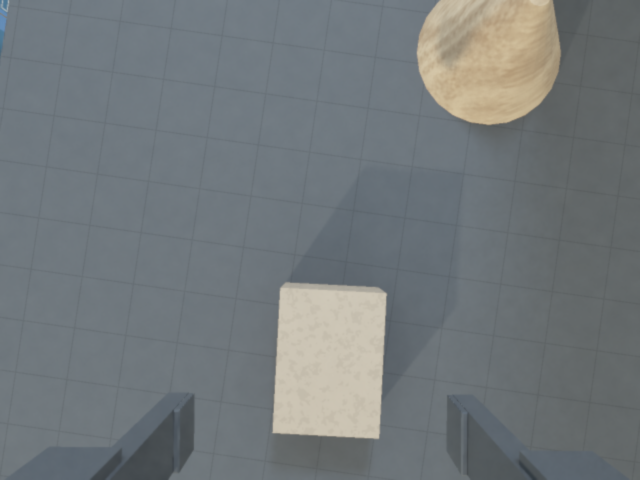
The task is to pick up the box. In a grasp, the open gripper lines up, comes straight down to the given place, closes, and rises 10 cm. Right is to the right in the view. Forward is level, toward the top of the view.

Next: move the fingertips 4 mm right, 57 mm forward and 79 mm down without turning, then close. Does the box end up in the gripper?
No

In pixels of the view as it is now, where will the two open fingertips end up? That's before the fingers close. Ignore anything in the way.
[243, 251] and [413, 253]

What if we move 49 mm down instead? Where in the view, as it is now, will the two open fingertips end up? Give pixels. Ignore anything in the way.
[223, 380] and [417, 382]

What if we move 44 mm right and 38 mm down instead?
[323, 388] and [528, 389]
